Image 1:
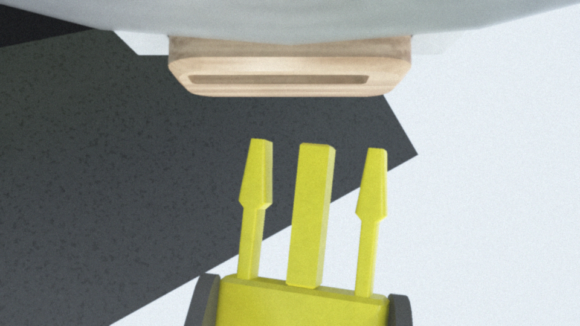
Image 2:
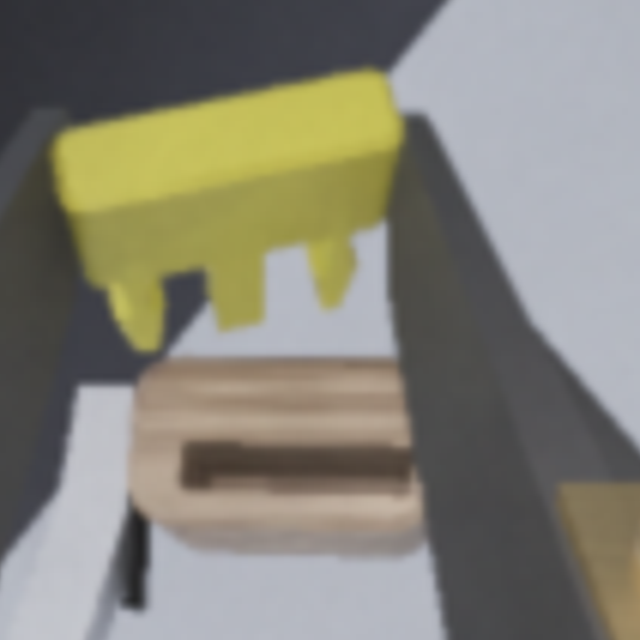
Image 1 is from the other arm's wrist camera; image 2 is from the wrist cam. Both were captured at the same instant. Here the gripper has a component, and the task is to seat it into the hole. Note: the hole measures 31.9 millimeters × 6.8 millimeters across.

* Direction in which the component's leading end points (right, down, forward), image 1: [0.10, -0.99, 0.05]
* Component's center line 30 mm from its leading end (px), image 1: (303, 288)

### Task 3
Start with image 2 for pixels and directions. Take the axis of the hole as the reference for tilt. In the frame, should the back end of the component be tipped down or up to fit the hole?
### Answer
down

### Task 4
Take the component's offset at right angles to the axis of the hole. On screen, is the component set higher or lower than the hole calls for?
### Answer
higher

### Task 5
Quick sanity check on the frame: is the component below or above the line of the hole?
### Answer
Above
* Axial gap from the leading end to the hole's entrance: 9.2 mm

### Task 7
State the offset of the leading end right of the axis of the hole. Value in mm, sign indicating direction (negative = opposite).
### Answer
-7.2

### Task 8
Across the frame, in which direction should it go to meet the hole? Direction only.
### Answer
right

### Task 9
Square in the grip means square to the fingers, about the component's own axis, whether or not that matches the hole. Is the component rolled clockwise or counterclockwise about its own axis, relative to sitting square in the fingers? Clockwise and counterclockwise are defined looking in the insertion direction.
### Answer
Counterclockwise

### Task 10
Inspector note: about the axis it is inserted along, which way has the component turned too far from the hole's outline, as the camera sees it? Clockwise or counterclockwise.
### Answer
counterclockwise

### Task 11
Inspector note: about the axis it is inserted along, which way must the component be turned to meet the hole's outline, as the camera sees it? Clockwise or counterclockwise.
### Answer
clockwise
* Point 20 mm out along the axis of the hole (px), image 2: (282, 440)
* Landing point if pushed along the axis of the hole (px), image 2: (244, 326)
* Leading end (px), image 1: (318, 145)
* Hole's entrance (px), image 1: (278, 79)
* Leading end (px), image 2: (236, 308)

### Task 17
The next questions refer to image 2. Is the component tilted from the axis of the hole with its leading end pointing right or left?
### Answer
Left

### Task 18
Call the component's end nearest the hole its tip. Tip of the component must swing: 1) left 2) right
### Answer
2
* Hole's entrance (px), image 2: (296, 468)
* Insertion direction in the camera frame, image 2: [0.10, 0.36, 0.93]
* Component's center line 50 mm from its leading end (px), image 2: (228, 149)
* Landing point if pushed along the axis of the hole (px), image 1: (318, 102)
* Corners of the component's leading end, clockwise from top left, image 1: (250, 138), (383, 149), (387, 152), (259, 141)

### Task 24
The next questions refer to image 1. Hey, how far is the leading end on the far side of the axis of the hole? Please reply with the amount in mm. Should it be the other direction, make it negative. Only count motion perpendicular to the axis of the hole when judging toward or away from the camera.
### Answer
19.9

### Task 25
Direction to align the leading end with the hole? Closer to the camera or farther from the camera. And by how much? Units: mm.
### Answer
Closer, 19.9 mm

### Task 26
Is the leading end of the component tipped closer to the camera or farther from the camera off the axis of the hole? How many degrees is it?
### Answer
Closer, 3°
